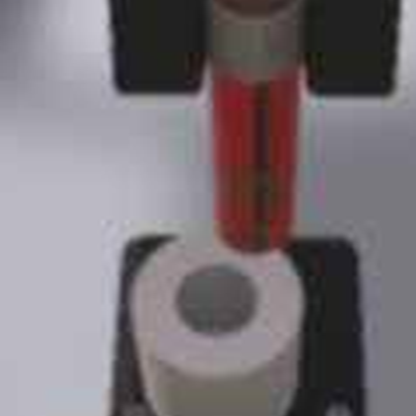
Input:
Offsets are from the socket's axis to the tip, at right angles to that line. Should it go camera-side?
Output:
Yes.

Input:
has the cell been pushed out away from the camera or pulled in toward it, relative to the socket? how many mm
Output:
pushed out away from the camera, 8.9 mm

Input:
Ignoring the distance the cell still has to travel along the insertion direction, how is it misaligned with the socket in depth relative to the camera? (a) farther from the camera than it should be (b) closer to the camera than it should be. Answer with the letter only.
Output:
a

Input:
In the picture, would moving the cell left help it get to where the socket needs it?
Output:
Yes

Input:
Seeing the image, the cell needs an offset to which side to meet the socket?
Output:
The left

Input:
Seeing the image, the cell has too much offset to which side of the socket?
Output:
The right
